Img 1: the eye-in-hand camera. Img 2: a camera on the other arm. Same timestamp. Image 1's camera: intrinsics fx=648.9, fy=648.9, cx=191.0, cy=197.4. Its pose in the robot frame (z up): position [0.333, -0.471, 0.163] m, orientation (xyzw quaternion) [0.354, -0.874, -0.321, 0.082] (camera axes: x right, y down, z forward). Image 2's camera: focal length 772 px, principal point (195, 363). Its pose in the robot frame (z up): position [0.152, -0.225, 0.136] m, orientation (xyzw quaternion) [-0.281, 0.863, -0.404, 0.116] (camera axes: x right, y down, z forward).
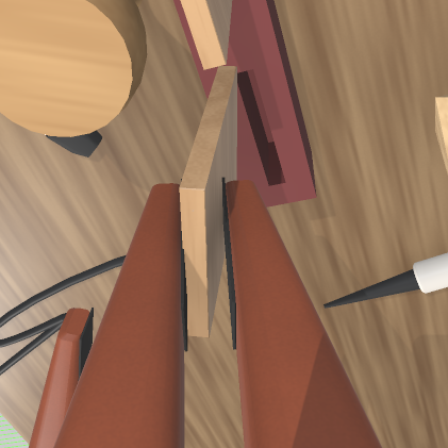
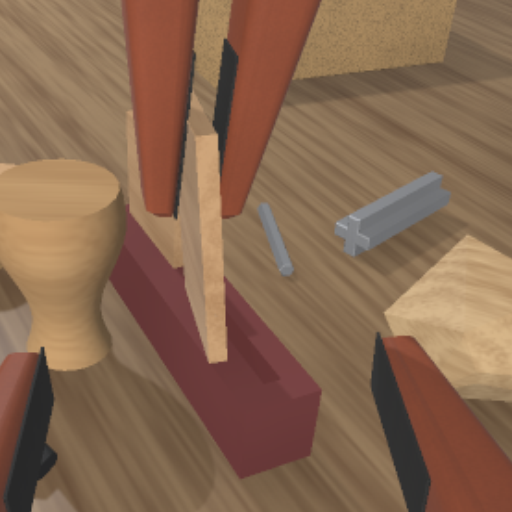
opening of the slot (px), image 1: (261, 131)
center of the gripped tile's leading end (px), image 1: (228, 131)
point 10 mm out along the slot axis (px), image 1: (261, 148)
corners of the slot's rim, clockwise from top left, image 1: (234, 73), (253, 69), (285, 182), (269, 186)
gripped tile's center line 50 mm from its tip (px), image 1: (206, 224)
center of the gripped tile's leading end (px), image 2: (204, 322)
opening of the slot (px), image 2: (238, 338)
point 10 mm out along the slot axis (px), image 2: (240, 313)
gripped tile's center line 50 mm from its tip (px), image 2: (195, 171)
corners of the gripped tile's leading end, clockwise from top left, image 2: (185, 288), (201, 286), (227, 361), (208, 363)
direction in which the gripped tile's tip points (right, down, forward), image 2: [0.06, 0.80, 0.59]
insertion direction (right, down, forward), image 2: [-0.03, 0.76, 0.65]
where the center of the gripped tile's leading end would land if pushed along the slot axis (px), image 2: (204, 335)
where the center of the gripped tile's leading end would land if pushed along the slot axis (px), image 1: (229, 122)
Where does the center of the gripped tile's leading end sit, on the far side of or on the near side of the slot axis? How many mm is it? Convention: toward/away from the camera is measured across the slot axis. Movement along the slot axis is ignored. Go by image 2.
far side, 0.7 mm
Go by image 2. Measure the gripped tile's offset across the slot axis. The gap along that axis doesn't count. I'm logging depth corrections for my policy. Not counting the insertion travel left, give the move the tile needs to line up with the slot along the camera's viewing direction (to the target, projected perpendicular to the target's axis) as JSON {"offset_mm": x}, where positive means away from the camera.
{"offset_mm": -0.7}
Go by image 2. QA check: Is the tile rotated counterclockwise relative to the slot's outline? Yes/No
No
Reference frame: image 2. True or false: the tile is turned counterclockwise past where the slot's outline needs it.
False
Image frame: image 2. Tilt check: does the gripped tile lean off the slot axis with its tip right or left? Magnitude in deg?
right, 5 degrees
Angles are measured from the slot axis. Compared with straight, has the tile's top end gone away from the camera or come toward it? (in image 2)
Away
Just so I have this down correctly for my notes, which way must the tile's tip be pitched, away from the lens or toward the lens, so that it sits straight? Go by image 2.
Away
